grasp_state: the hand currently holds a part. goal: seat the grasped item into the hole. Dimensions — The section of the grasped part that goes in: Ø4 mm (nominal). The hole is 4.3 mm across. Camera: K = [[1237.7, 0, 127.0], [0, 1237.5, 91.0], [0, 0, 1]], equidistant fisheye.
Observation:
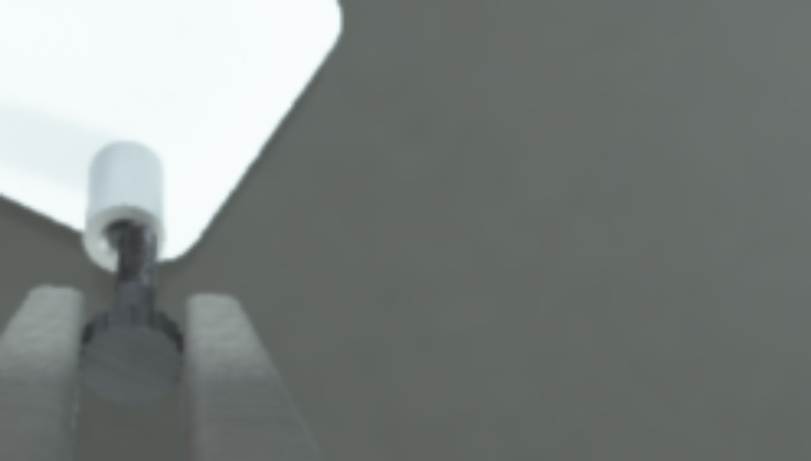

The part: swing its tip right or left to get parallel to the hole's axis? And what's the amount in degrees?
1 degree left
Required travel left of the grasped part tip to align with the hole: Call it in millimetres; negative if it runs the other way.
1.3
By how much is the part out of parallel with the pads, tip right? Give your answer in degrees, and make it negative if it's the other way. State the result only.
0
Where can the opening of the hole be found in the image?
(124, 239)
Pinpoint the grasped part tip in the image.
(137, 236)
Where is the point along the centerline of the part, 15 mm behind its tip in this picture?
(133, 329)
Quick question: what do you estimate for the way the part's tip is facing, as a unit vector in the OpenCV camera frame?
[0.04, -0.48, 0.88]
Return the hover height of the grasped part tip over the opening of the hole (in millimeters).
0.2
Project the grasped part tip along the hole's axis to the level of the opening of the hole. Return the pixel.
(137, 235)
